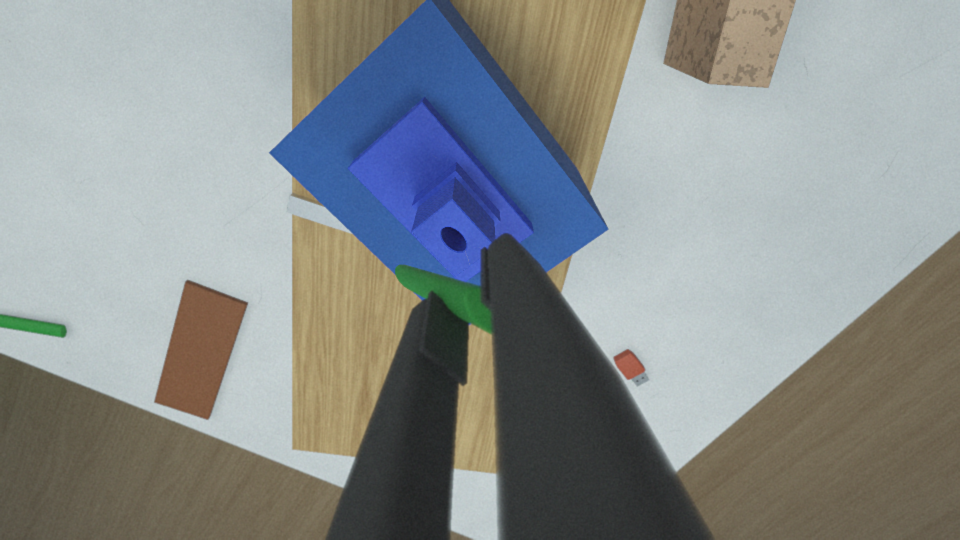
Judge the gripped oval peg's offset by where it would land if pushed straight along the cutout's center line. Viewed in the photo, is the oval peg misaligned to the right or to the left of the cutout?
Left
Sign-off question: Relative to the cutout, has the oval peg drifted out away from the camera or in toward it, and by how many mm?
Out away from the camera, 4.3 mm
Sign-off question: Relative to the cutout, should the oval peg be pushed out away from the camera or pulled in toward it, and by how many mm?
In toward the camera, 4.3 mm
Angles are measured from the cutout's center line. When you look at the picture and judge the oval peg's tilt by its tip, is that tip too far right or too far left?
The tip is too far left.
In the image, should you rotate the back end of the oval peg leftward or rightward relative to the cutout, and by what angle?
Leftward, 12°
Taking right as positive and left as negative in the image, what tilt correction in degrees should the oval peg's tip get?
12°
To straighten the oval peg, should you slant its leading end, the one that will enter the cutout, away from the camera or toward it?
toward
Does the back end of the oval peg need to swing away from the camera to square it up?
Yes
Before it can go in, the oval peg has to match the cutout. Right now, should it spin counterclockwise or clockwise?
clockwise
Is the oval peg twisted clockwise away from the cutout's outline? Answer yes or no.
No
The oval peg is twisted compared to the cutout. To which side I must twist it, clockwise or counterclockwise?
Clockwise
